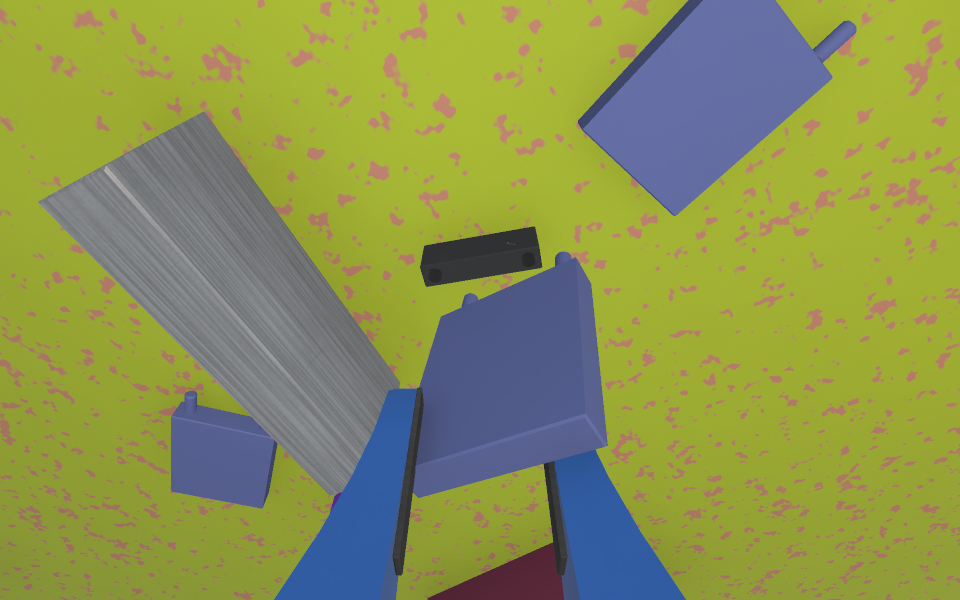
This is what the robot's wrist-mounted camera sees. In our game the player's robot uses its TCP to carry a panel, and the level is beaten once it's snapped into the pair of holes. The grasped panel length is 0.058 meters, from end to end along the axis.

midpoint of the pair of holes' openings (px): (481, 267)

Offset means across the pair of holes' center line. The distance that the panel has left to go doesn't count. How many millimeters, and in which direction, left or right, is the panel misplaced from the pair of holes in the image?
9.2 mm, right

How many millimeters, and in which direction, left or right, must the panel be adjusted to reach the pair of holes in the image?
9.2 mm, left
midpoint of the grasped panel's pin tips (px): (515, 278)

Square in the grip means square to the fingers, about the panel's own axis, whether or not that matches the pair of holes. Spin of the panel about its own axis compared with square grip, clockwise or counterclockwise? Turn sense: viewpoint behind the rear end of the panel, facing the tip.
counterclockwise

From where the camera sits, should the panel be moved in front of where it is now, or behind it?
behind

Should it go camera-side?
No.
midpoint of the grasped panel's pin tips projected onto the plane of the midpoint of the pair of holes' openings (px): (512, 252)

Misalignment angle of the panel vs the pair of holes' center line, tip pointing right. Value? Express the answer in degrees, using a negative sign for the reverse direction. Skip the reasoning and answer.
7

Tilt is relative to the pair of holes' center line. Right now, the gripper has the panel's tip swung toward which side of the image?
Right
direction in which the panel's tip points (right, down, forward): [0.12, -0.57, 0.81]

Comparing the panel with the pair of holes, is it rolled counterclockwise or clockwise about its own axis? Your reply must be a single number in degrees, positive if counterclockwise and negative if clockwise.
21

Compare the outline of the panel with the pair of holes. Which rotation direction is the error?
Counterclockwise
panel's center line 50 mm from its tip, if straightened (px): (531, 424)
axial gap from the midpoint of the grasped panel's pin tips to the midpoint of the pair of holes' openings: 14.0 mm
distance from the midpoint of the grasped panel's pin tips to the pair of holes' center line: 10.2 mm
